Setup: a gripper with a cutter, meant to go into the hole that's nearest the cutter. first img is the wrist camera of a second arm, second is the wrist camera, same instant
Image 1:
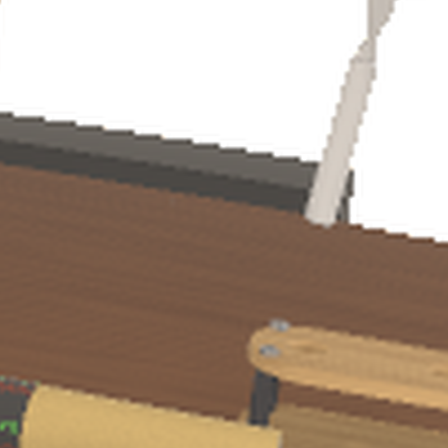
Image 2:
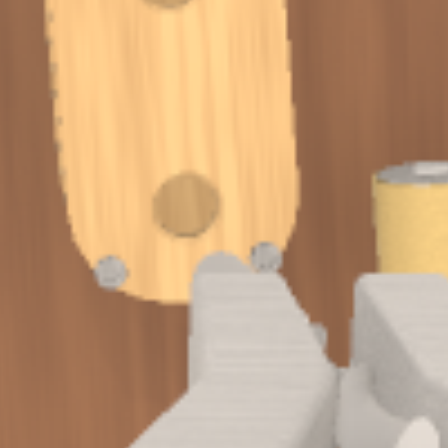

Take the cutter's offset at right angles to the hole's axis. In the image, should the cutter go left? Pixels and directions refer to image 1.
No
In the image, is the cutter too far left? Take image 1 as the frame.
Yes
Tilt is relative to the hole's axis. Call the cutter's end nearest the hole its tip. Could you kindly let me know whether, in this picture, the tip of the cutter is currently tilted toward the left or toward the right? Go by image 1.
The tip is tilted toward the left.
